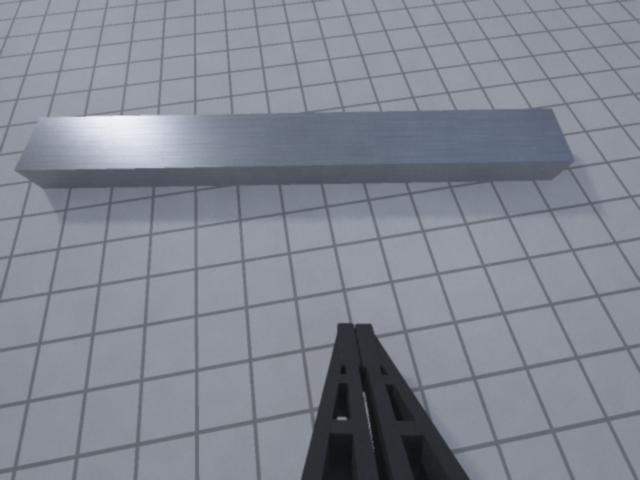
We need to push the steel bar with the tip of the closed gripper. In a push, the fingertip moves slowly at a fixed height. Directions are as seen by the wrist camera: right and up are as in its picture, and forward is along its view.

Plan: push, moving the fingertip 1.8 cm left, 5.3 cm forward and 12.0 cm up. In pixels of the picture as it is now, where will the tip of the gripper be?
[308, 69]

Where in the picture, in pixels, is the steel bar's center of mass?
[294, 148]

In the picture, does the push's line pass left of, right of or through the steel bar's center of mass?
Right of it

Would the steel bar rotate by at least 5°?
Yes

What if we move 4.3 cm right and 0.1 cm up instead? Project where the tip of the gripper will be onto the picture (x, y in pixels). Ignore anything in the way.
[482, 330]
